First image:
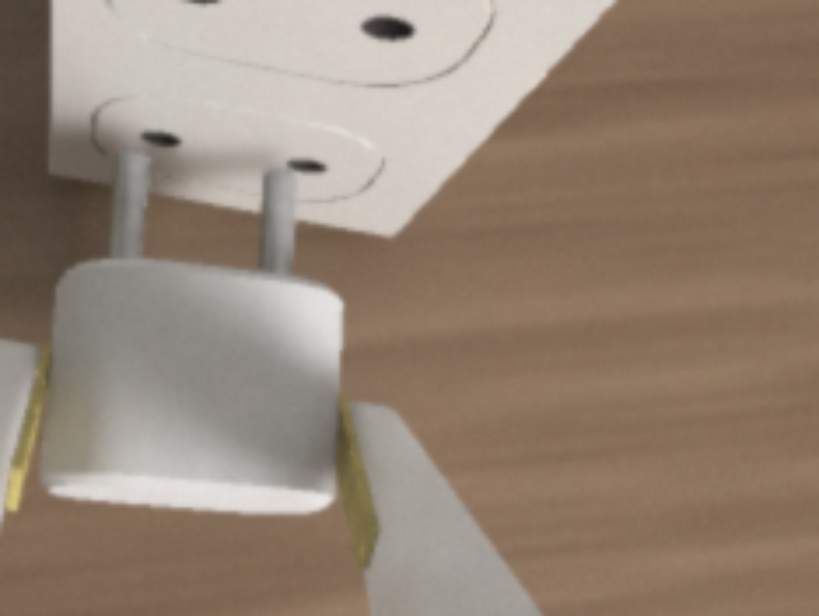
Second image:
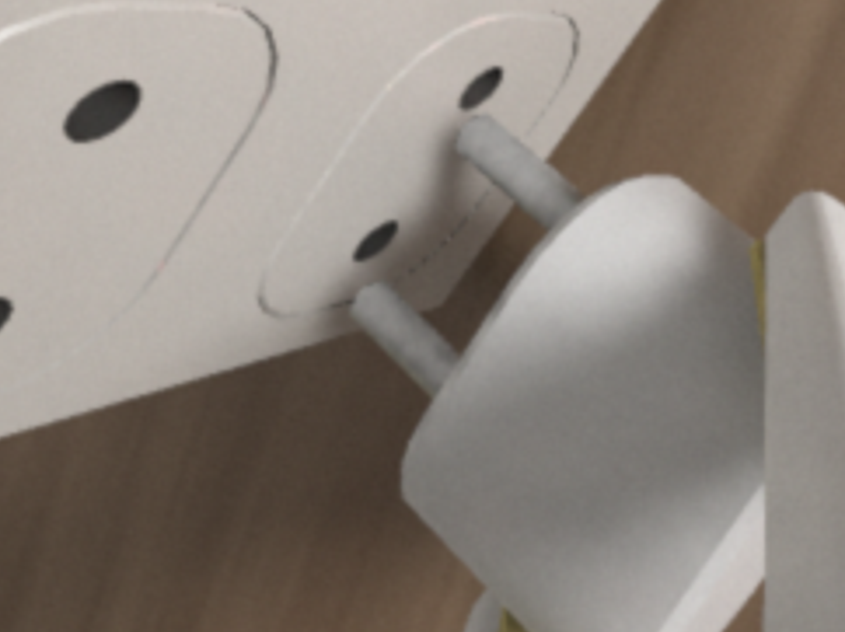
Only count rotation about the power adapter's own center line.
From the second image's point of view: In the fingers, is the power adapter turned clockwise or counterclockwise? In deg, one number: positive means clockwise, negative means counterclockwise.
4.9
